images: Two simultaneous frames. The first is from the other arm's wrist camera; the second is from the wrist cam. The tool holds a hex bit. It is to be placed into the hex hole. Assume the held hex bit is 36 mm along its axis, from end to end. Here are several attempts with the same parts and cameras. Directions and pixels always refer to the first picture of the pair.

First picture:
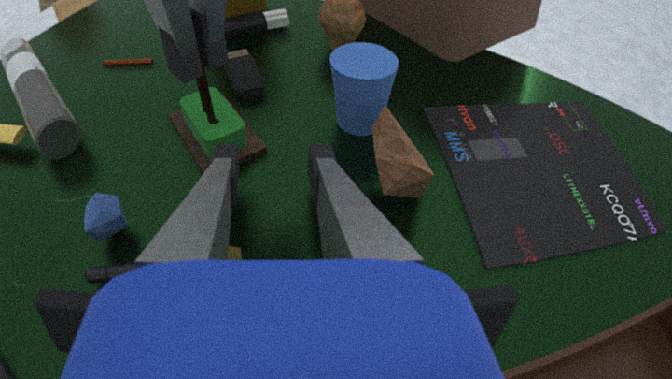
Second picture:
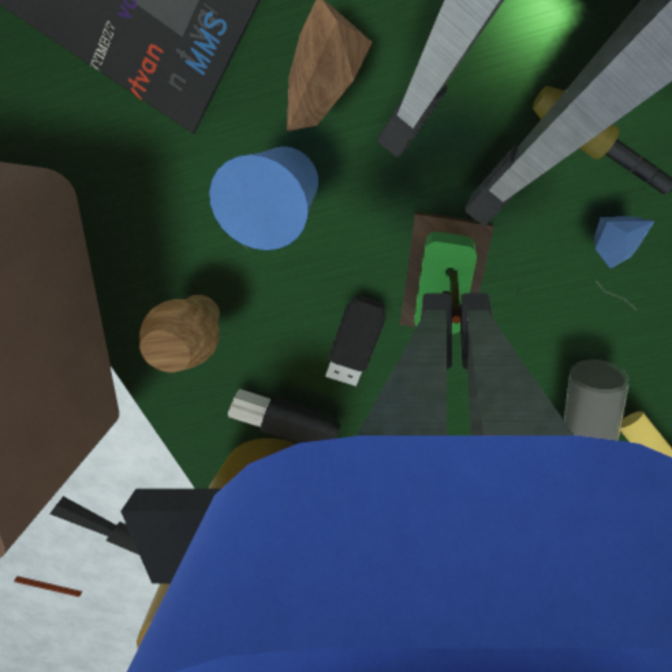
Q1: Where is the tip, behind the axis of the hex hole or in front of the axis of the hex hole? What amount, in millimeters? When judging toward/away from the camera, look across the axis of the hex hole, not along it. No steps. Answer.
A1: 0 mm

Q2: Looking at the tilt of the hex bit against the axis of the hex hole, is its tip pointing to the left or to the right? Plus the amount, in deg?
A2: right, 0.4 degrees

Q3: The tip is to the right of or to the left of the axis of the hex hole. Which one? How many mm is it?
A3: left, 1 mm

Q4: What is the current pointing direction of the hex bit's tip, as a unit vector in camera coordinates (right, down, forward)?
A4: [0.09, 0.69, 0.72]

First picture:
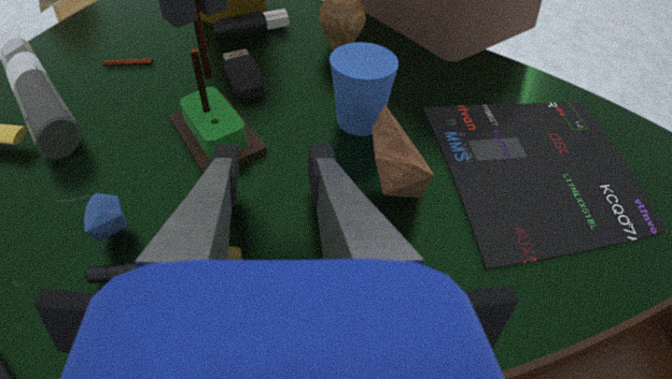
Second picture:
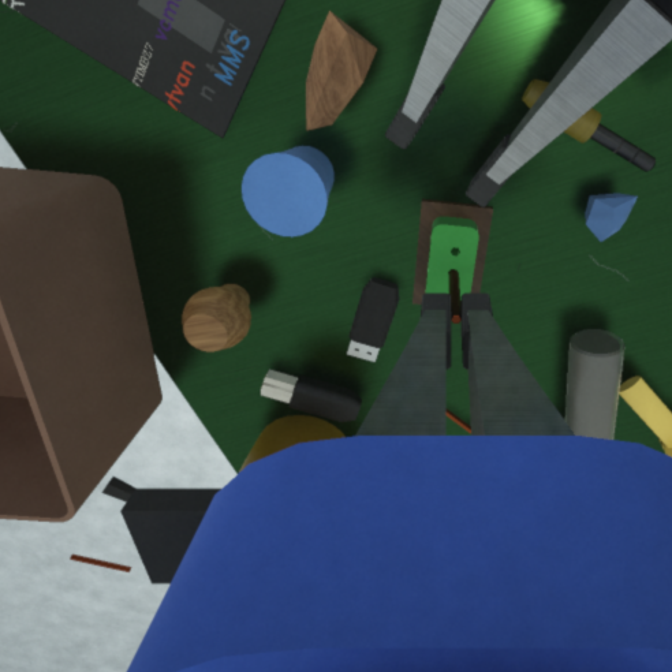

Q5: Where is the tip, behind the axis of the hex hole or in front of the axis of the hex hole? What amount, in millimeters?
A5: 0 mm

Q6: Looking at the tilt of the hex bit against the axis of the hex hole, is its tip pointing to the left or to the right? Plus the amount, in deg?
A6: 0.0 degrees

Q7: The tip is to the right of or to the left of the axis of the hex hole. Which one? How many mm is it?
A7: right, 1 mm

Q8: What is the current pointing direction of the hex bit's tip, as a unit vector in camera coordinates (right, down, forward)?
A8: [0.09, 0.69, 0.72]

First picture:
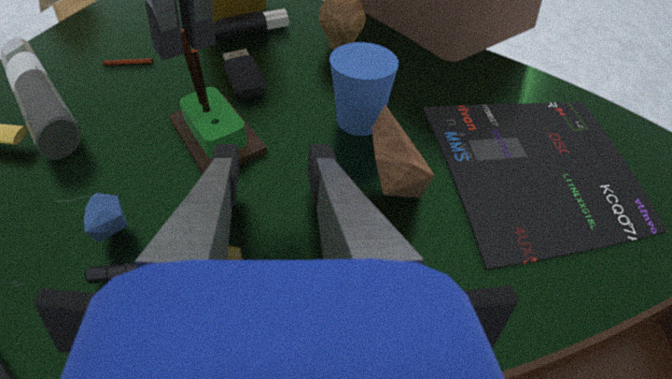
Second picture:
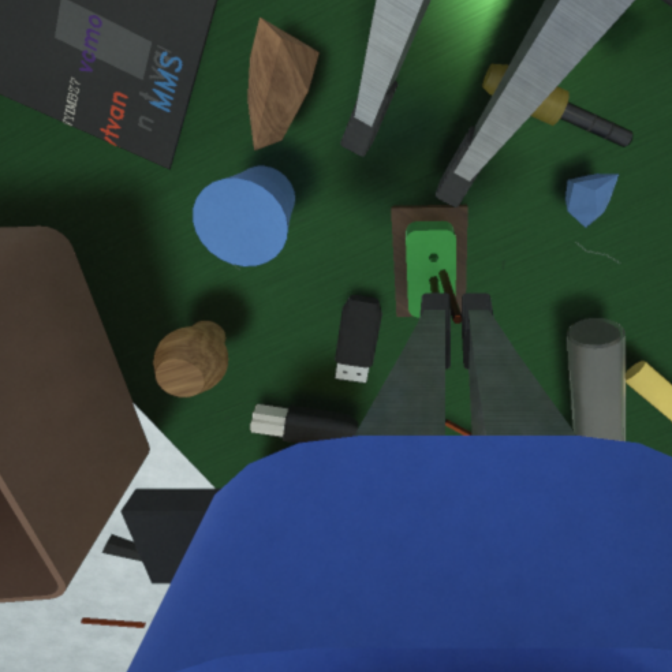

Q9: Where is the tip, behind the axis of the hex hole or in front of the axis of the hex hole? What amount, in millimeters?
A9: behind, 1 mm

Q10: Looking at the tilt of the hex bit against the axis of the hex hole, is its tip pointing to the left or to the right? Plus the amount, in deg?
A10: right, 3.8 degrees

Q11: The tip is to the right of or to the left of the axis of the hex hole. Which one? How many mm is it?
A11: left, 3 mm

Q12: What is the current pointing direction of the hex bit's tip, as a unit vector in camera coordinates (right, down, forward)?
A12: [0.15, 0.67, 0.73]

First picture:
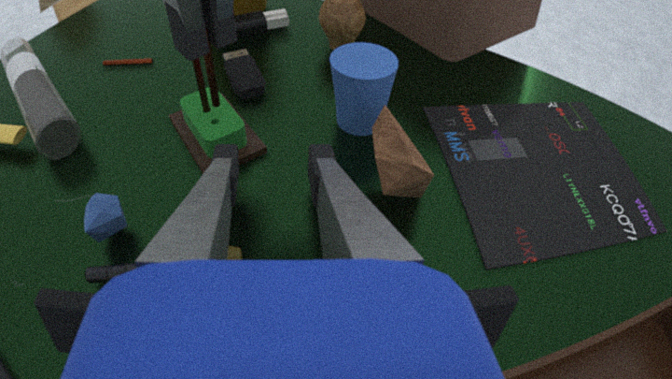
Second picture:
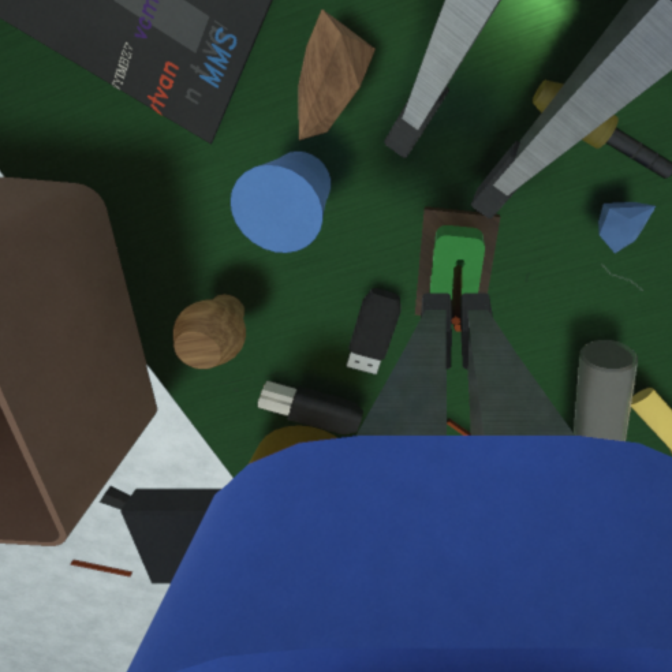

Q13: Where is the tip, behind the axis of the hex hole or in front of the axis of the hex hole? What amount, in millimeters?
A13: in front, 2 mm

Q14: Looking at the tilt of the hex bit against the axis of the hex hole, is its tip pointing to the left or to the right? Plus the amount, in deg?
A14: left, 1.4 degrees

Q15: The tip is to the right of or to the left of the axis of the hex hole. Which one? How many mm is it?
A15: right, 2 mm

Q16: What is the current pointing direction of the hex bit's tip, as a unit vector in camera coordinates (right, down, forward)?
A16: [0.07, 0.72, 0.69]

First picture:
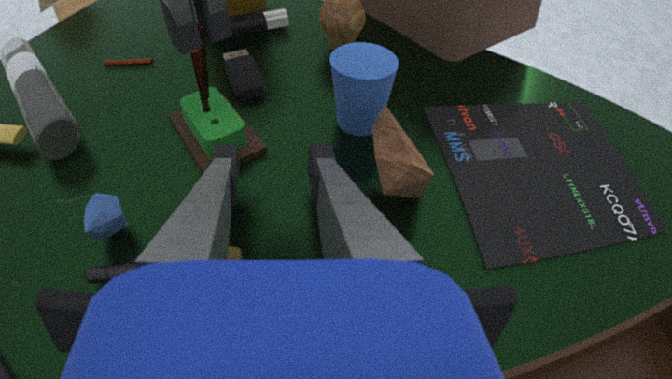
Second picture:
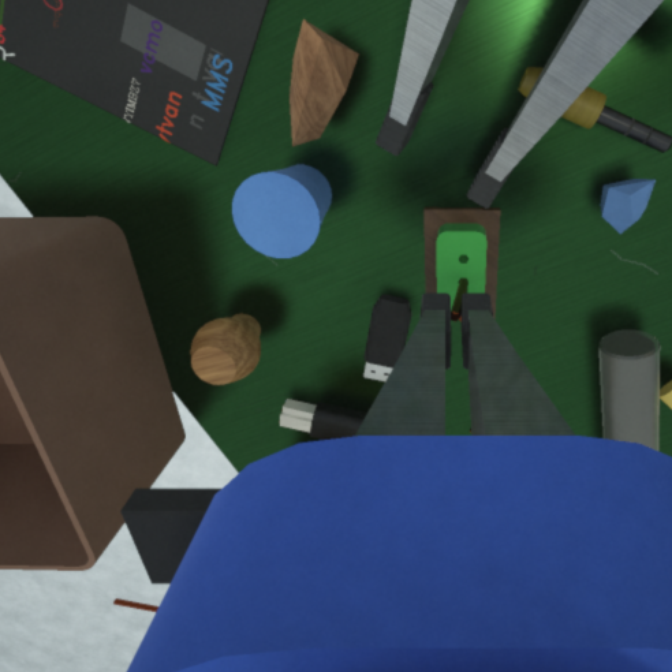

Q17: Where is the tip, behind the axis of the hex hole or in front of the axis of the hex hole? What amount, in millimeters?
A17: behind, 5 mm

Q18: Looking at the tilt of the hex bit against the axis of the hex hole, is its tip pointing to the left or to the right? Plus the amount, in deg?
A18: left, 5.9 degrees

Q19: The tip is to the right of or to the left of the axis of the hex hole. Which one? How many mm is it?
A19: left, 2 mm

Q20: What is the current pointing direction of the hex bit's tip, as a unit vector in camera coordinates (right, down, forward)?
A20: [-0.03, 0.67, 0.74]
